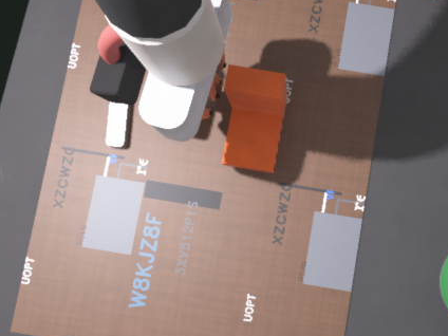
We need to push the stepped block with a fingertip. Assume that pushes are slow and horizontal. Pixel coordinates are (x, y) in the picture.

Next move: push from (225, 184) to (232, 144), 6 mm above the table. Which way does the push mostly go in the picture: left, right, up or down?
up

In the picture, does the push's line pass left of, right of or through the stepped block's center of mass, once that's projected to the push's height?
Left of it

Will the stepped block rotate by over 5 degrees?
Yes
